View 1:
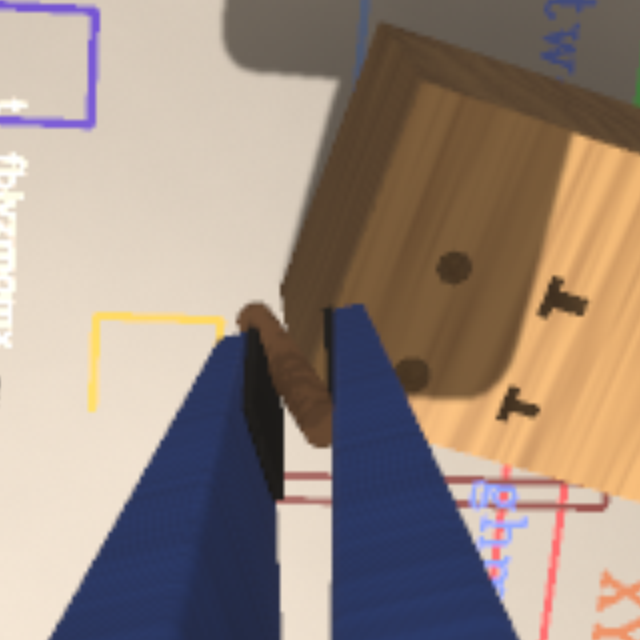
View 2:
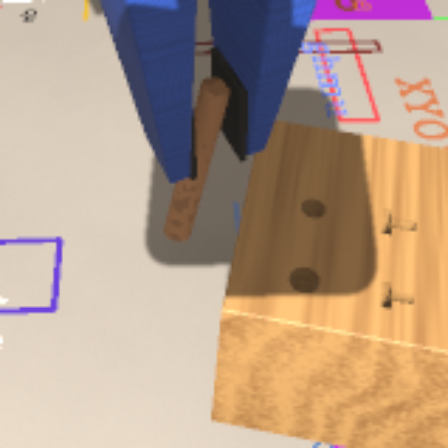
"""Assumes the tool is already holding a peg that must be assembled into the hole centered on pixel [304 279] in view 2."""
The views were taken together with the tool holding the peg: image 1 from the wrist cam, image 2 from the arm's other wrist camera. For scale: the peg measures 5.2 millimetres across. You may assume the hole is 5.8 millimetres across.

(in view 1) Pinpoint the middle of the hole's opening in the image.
(410, 375)
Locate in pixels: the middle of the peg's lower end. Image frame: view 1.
(254, 319)
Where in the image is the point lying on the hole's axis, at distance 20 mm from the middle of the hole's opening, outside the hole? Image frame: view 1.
(438, 454)
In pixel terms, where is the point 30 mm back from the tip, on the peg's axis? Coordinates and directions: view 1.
(315, 411)
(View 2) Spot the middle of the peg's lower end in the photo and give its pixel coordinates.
(177, 231)
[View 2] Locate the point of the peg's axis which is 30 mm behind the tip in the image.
(211, 104)
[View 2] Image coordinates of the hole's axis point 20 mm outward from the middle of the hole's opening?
(318, 209)
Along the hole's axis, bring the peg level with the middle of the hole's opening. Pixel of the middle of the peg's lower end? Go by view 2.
(176, 242)
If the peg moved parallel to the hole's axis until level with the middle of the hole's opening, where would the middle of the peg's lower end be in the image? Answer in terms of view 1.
(253, 308)
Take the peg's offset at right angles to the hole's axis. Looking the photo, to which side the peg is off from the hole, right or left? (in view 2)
Left
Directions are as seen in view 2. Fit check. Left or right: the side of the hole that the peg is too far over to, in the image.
Left
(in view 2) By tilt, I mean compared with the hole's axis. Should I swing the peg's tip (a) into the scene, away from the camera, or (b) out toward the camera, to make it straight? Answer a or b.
a
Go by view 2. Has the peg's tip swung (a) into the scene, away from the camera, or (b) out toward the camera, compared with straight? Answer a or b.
b
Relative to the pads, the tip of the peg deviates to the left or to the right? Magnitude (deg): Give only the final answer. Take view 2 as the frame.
Left, 17°
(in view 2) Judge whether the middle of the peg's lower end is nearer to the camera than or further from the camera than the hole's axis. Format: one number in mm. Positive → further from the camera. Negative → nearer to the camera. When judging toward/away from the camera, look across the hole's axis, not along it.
5.0
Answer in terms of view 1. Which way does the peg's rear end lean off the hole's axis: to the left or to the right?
Right
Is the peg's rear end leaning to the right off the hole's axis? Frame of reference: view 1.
Yes
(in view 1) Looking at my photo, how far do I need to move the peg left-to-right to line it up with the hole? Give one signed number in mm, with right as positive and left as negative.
+19.6 mm
